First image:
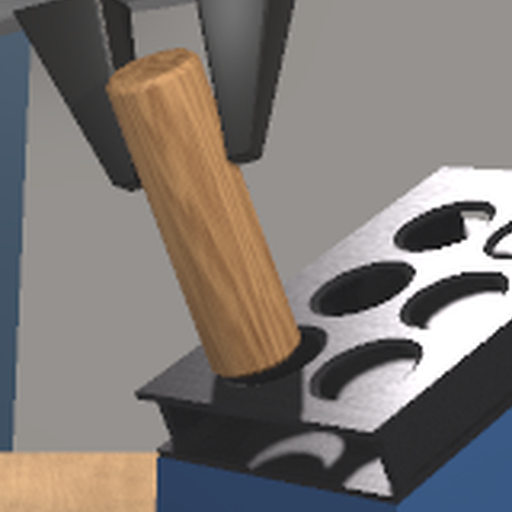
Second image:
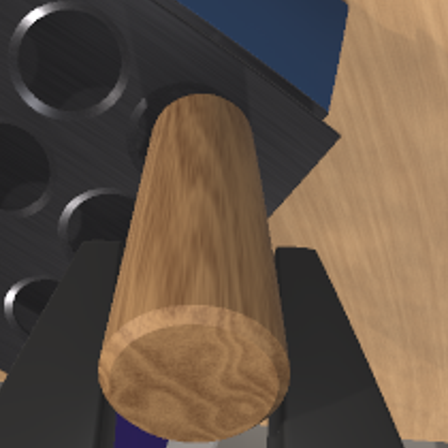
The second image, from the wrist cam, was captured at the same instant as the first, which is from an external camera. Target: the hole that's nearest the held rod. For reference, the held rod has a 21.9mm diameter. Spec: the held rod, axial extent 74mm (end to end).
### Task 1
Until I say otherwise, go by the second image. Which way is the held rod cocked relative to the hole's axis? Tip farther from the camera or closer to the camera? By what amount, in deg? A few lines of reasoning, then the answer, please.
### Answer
If it were straight, the held rod would be seen about 22° from end-on
It's seen about 22° from end-on
Its tail end leans 22 - 22 = 0°
=> 0°

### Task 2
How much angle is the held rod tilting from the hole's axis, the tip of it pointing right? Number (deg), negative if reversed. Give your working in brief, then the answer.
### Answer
Tip at (202, 139)
50 mm back along its center line: (198, 268)
If it were straight, that would be at (198, 268)
The difference has a component of 0.0 px right
At about 6.93 px/mm, that's 0.0 / 6.93 = 0.0 mm
Its tail end leans asin(0.0 / 50) = 0° that way
=> 0

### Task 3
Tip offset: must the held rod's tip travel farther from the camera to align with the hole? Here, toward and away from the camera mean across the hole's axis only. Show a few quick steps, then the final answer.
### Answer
The second image: tip at (202, 139), hole at (186, 140)
The first image: tip at (257, 356), hole at (273, 355)
Let g be the gap along the axis, d the offset away from the second image's camera, and s the offset to the right in the second image
s ≈ 3.3 mm
In the second image it looks -0.6 mm out along the axis: 0.37 g + 0.93 d - 0.03 s = -0.6
In the first image it looks 1.1 mm out along the axis: 0.92 g + 0.37 d + 0.15 s = 1.1
Solving: g = 1.0 mm, d = -1.0 mm
=> yes
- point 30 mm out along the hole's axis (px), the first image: (231, 240)
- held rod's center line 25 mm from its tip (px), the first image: (222, 261)
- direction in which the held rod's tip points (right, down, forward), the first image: [0.30, 0.92, 0.27]
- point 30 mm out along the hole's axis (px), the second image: (181, 204)
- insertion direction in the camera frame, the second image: [0.09, -0.51, 0.85]
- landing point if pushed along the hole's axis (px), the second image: (202, 137)
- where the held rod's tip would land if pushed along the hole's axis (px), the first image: (258, 360)

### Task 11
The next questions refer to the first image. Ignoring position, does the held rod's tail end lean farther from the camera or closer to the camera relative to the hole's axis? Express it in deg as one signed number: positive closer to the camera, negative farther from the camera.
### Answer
0
